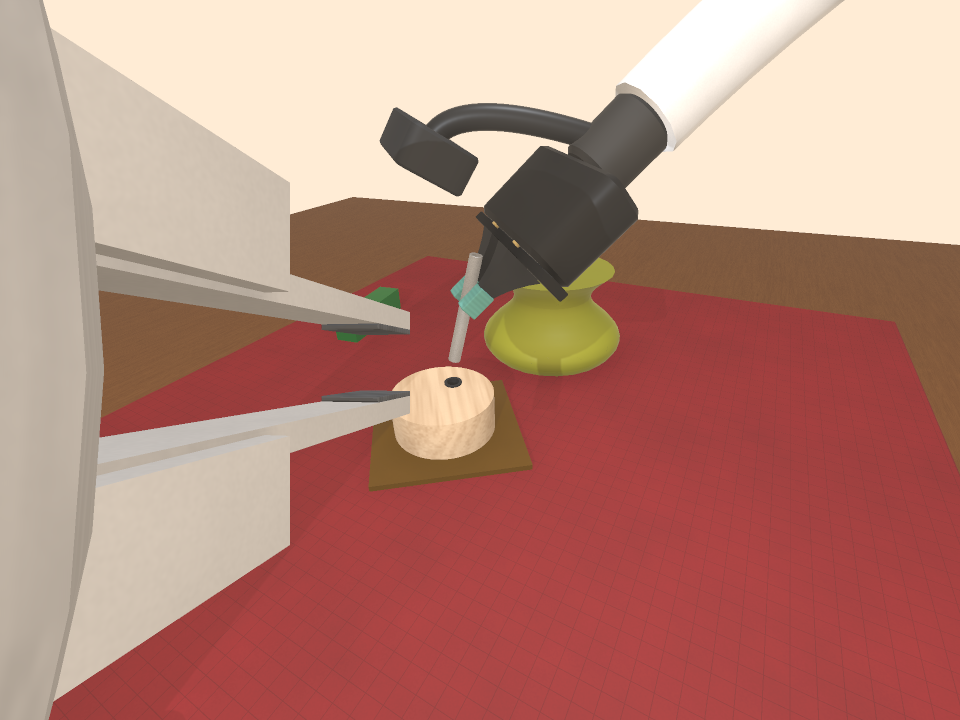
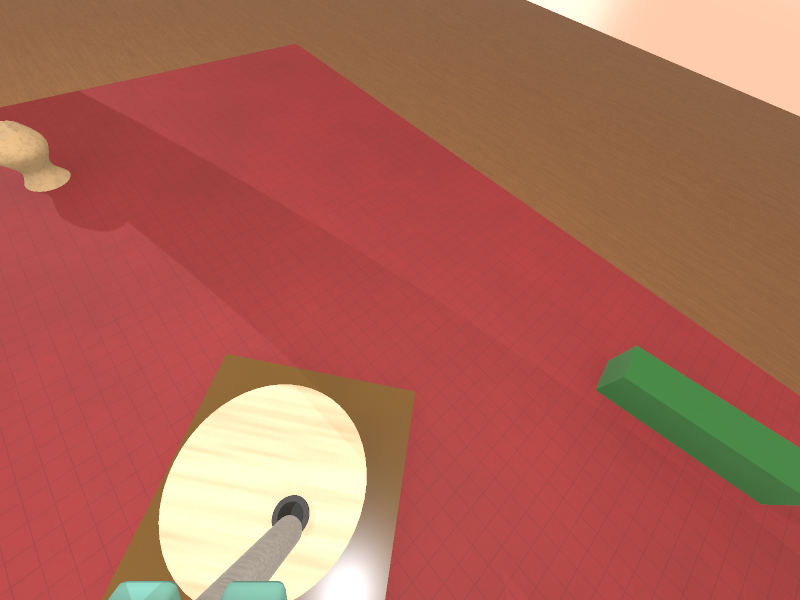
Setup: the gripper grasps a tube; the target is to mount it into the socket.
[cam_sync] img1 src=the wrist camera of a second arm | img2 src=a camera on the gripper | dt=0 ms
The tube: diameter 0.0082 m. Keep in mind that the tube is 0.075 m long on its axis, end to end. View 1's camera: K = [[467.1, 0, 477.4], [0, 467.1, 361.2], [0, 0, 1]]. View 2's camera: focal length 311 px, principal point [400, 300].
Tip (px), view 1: [454, 359]
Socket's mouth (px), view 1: [453, 381]
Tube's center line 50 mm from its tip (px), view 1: [468, 292]
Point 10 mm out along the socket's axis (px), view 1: [452, 369]
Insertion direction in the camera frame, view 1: [0.04, 0.86, 0.50]
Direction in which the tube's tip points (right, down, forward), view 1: [-0.20, 0.84, 0.51]
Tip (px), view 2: [288, 531]
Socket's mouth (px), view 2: [290, 516]
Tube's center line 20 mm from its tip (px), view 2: [259, 563]
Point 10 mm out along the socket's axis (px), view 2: [284, 518]
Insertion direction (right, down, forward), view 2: [-0.10, 0.52, 0.85]
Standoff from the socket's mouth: 15.5 mm
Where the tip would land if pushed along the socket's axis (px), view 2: [297, 526]
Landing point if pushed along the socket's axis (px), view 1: [455, 378]

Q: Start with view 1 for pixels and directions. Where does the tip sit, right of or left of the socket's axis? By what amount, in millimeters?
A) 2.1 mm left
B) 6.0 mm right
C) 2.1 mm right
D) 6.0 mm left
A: C

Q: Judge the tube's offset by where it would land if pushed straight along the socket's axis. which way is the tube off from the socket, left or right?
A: right

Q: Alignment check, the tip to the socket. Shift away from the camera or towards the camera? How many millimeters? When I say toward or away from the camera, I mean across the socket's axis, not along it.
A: Towards, 3.5 mm

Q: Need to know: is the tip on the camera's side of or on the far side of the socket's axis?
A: Far side

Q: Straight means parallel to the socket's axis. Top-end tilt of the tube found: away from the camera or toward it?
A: The top end is tilted 2° toward the camera.

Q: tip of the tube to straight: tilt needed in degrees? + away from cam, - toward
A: -2°

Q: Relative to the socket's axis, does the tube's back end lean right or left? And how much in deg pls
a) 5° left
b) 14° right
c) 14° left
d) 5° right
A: b

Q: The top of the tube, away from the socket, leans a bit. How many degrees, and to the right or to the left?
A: 14° to the right
